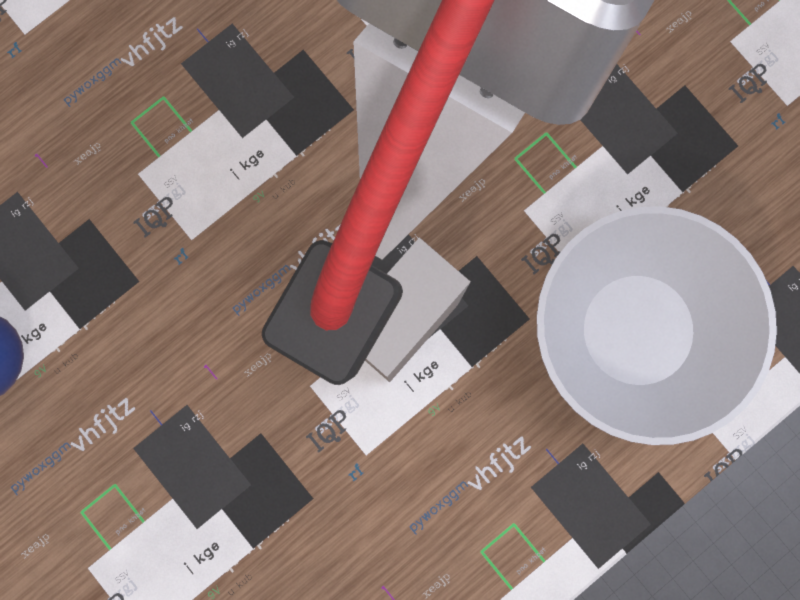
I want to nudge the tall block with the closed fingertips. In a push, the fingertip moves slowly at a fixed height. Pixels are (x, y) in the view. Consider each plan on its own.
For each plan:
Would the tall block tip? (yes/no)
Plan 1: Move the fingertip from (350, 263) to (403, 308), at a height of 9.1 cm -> yes
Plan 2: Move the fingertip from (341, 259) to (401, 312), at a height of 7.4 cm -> yes
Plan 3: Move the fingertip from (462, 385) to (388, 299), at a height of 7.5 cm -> yes
